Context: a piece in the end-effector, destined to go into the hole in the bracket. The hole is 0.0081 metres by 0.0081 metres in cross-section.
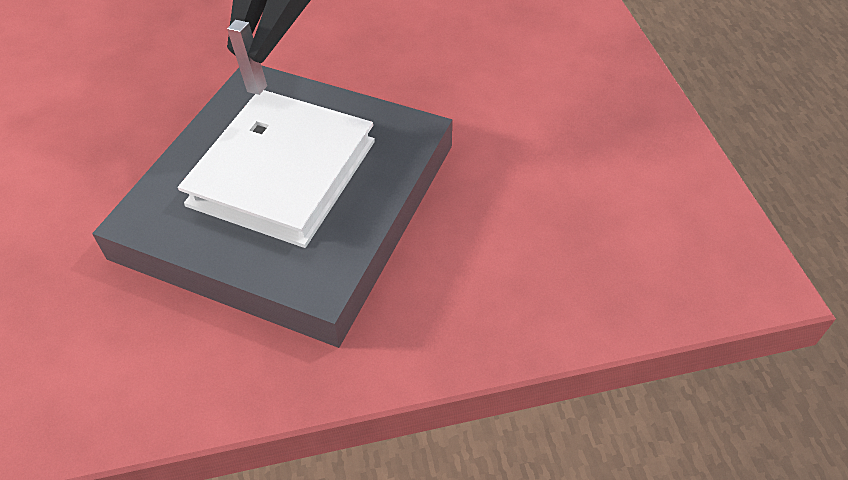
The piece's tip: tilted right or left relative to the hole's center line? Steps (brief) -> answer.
Tip at [257, 89]
30 mm back along its center line: [242, 41]
If it were straight, that would be at [246, 42]
The difference has a component of 3.4 px left
At about 2.05 px/mm, that's 3.4 / 2.05 = 1.7 mm
Its rear end leans asin(1.7 / 30) = 3° that way, so its tip points right
=> right
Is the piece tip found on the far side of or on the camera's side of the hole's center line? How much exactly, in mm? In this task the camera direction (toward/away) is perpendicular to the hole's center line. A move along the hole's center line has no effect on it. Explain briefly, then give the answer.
Tip at [257, 89], hole at [259, 127]
Gap along the axis ≈ 26.0 mm
Pushed straight in, it lands at [265, 125]
Its miss has a component of 1.0 px away from the camera
Scale that way ≈ 1.24 px/mm
Offset = 1.0 / 1.24 = 0.8 mm
=> far side, 0.8 mm
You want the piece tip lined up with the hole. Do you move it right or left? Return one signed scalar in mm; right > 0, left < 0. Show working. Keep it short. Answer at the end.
Tip at [257, 89], hole at [259, 127]
Gap along the axis ≈ 26.0 mm
Pushed straight in, it lands at [265, 125]
Its miss has a component of 6.9 px right
Scale that way ≈ 1.84 px/mm
Offset = 6.9 / 1.84 = 3.8 mm
=> -3.8
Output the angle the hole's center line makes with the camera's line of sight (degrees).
48°
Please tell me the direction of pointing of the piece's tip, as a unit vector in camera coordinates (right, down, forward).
[0.08, 0.64, 0.76]
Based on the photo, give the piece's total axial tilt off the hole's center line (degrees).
4°
